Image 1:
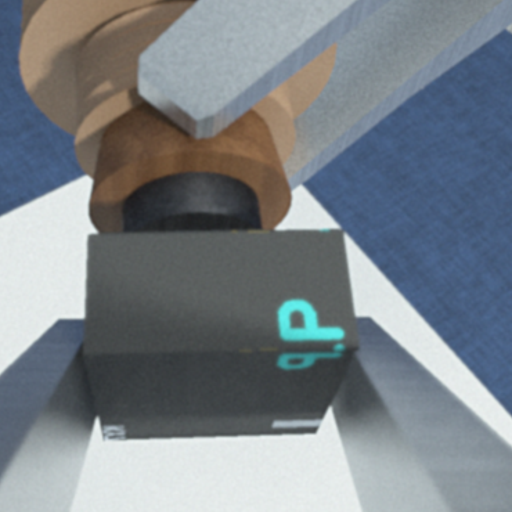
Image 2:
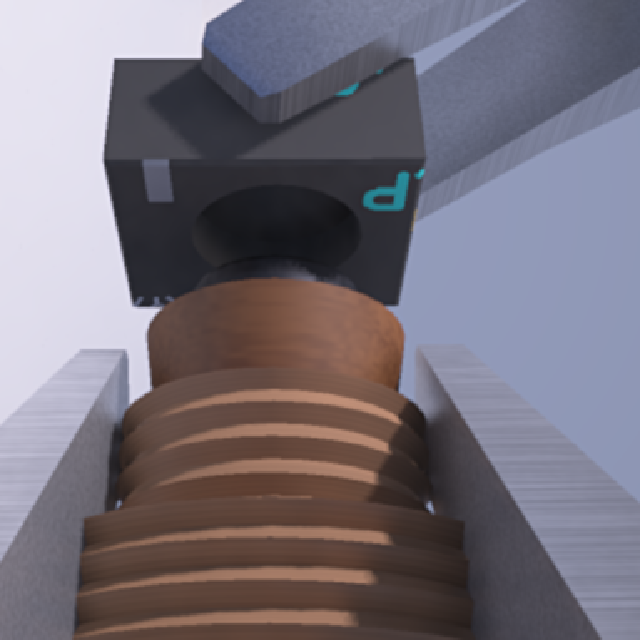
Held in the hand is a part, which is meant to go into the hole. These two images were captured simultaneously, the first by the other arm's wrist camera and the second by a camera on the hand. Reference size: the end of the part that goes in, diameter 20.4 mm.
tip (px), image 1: [193, 246]
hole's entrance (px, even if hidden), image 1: [221, 285]
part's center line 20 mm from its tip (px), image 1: [184, 134]
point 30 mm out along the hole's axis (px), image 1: [212, 112]
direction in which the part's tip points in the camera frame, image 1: [0.08, 0.84, -0.54]
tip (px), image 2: [276, 296]
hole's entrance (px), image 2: [276, 236]
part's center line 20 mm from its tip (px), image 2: [274, 456]
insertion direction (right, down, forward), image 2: [-0.01, -0.80, 0.60]
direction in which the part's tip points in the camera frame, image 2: [0.01, -0.82, 0.57]
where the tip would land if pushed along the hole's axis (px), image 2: [275, 253]
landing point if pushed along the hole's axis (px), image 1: [195, 286]
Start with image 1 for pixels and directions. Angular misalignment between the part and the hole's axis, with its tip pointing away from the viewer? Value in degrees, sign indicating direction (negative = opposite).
-1
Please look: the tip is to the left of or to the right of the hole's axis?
left
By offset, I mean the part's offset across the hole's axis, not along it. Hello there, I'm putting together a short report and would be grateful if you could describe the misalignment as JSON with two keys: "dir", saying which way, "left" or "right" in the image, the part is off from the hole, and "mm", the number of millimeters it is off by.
{"dir": "left", "mm": 3.8}
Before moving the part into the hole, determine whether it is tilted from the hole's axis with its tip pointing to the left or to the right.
right
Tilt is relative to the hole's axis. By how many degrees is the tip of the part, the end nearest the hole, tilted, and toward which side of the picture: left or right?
2° to the right
